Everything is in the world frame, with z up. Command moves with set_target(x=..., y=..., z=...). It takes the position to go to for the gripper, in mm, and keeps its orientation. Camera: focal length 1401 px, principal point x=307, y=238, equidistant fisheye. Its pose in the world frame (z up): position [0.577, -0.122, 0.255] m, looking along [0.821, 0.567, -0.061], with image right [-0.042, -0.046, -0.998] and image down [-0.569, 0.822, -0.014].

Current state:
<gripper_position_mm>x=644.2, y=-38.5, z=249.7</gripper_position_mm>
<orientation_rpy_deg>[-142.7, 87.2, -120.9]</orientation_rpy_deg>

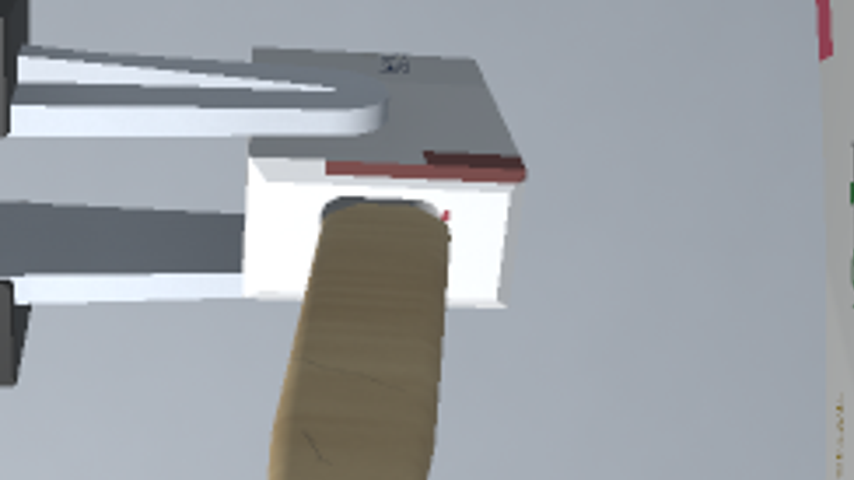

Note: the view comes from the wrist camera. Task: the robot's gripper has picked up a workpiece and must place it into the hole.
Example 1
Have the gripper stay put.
set_target(x=644.2, y=-38.5, z=249.7)
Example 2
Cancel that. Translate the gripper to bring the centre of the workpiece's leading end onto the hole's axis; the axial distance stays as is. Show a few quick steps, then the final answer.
Now at x=644.2, y=-38.5, z=249.7
Move by x=-1.8, y=10.1, z=-1.4
x: 644.2 - 1.8 = 642.4
y: -38.5 + 10.1 = -28.4
z: 249.7 - 1.4 = 248.3
Answer: set_target(x=642.4, y=-28.4, z=248.3)
